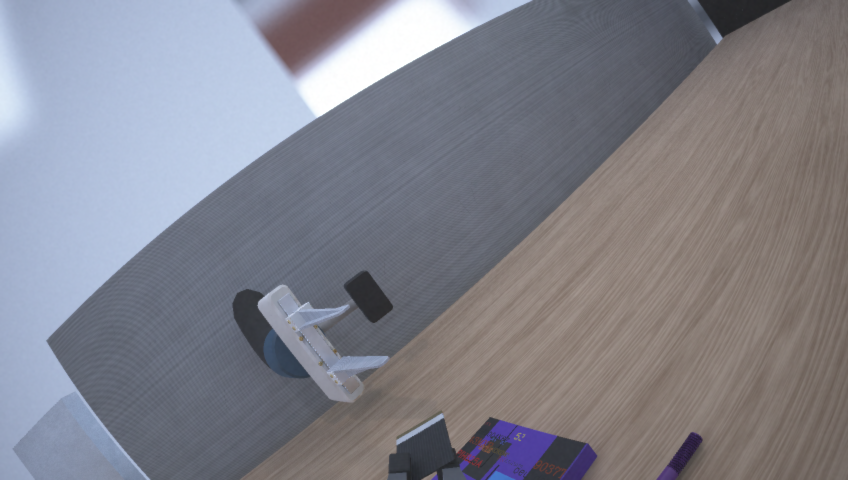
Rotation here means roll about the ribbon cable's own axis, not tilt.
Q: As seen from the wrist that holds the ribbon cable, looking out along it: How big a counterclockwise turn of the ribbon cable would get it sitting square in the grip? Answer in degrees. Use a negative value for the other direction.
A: -27.9
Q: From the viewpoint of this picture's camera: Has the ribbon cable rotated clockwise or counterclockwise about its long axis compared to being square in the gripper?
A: counterclockwise
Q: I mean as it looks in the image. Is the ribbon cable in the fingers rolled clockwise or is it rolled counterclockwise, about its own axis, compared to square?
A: counterclockwise
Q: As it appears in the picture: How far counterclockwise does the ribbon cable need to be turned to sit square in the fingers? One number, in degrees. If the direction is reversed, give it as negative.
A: -27.9
